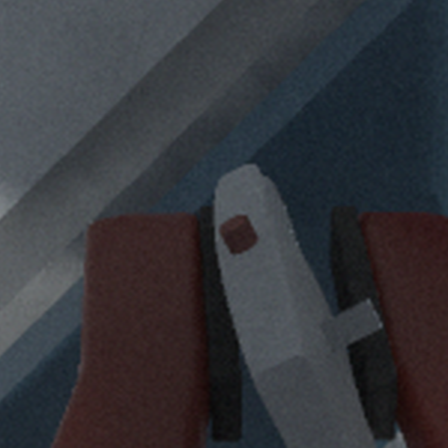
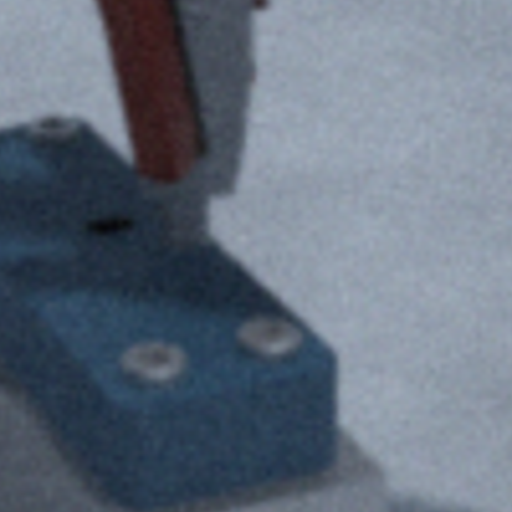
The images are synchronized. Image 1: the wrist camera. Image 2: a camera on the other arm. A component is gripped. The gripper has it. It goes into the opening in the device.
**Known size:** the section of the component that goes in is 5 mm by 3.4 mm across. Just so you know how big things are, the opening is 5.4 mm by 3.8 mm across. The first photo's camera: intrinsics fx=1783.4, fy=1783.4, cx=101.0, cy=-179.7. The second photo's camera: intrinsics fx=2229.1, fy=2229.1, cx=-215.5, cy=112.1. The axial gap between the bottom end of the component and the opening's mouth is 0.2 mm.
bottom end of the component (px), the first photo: (260, 204)
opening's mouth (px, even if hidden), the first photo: (246, 320)
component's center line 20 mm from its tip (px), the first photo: (283, 298)
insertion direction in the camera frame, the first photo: [0.05, -0.11, 0.99]
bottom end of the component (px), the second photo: (186, 240)
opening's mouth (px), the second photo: (109, 225)
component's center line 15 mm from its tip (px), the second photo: (187, 111)
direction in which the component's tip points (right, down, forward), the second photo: [0.07, 0.90, 0.43]
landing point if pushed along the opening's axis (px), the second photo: (186, 242)
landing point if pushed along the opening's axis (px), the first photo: (260, 203)
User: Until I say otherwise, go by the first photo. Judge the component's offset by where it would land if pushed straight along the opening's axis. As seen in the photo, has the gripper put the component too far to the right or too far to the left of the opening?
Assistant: It has put it too far to the right.
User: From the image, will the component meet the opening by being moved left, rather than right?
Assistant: Yes
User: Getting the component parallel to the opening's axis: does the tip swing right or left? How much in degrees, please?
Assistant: 2° right
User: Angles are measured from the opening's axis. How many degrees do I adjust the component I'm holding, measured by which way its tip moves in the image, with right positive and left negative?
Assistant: 2°
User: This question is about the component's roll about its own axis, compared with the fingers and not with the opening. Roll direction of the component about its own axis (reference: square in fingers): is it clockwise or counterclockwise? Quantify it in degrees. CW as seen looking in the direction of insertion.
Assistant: 27° counterclockwise
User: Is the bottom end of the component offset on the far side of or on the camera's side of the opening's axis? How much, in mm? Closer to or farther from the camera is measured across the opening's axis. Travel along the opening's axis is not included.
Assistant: 9 mm to the camera's side
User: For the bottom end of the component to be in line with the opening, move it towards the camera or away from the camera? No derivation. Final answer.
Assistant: away
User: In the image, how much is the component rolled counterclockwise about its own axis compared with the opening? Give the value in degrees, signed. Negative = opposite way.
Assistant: -18
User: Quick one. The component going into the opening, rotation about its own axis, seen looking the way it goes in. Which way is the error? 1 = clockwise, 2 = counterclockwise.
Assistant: 1
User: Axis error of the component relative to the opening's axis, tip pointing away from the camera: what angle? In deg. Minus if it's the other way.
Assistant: 2
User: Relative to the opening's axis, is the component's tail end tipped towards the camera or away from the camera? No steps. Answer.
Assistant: towards
